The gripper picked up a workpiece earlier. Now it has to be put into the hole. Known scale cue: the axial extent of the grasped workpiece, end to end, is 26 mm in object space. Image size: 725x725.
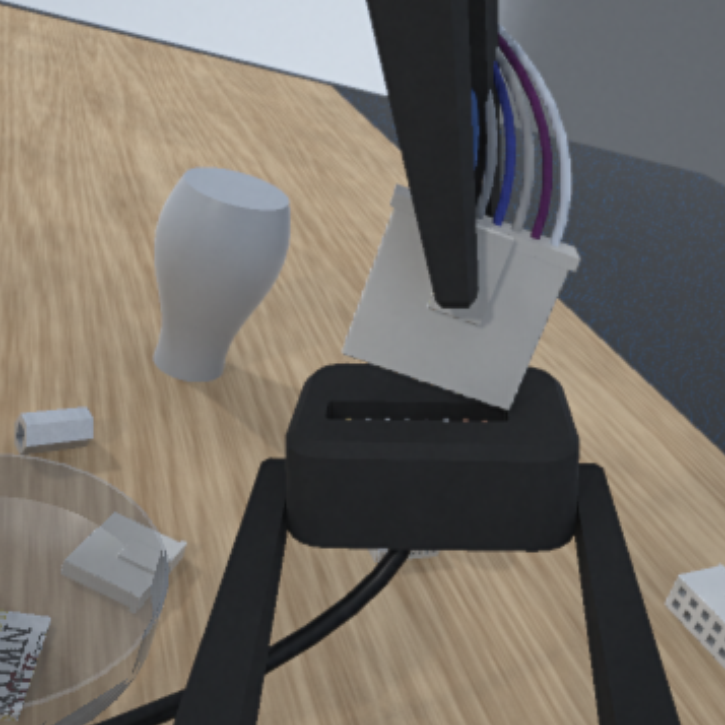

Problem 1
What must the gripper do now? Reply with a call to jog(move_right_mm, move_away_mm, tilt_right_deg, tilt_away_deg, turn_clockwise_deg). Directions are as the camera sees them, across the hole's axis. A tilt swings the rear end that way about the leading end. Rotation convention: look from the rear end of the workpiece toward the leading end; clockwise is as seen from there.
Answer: jog(-1.3, -1.3, -19, 2, 0)
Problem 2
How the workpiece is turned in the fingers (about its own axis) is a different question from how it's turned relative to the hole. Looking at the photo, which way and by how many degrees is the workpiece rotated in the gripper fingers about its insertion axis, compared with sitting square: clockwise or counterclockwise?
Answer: counterclockwise, 17°
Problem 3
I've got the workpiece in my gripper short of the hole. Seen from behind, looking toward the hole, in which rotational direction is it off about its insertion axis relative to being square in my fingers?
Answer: Counter-clockwise
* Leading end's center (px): (426, 375)
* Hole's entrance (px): (416, 411)
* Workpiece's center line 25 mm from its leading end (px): (484, 228)
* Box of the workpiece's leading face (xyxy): [340, 340, 509, 412]
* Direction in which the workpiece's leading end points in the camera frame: [-0.34, 0.91, 0.25]
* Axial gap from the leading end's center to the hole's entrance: 5.3 mm
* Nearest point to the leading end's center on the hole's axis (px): (417, 379)
